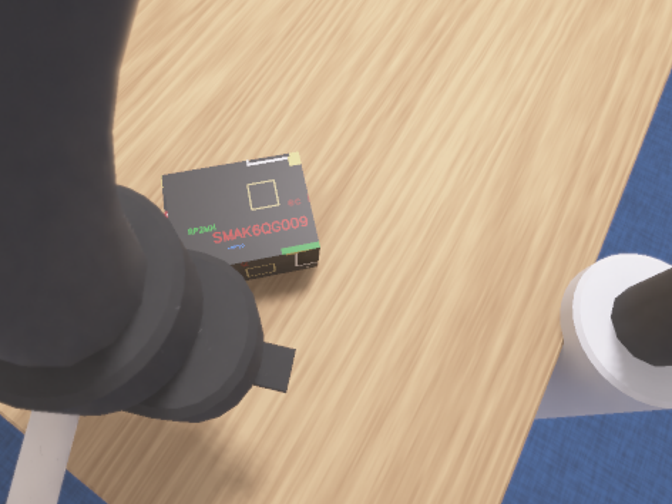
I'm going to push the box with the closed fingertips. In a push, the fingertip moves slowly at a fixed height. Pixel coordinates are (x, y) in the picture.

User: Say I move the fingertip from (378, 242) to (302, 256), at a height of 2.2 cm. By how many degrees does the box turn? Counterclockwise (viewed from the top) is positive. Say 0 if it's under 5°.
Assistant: -11
